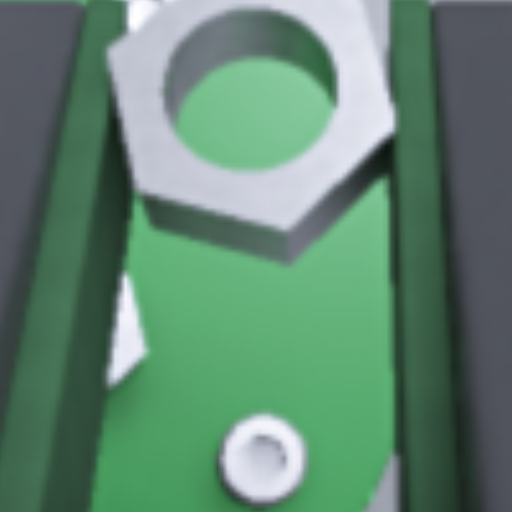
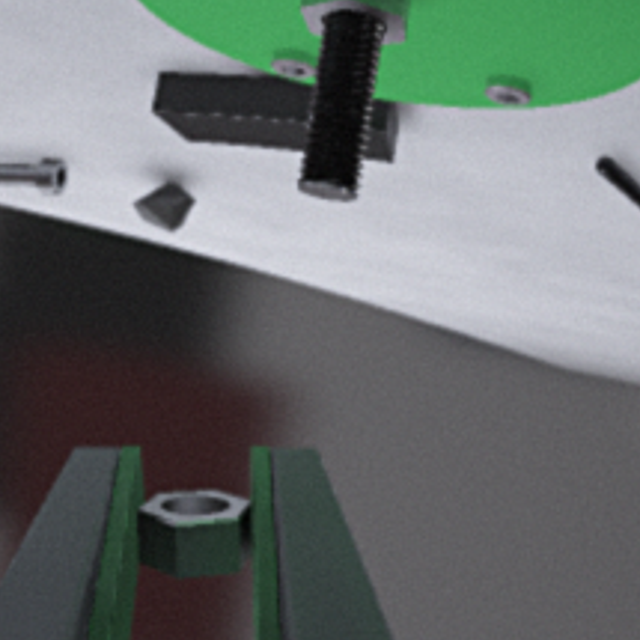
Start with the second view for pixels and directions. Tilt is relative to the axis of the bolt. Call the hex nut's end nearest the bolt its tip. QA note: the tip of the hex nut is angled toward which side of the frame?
Left
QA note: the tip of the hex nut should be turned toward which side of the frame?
Right
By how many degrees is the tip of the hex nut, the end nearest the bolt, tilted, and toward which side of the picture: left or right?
9° to the left
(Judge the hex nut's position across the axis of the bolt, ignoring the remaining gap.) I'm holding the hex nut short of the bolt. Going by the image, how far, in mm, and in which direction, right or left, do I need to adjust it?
7.0 mm, right
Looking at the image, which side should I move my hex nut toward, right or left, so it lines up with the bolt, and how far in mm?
Right, 7.0 mm
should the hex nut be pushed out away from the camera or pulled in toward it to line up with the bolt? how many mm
pushed out away from the camera, 1.8 mm
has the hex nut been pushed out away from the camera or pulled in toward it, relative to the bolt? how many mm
pulled in toward the camera, 1.8 mm
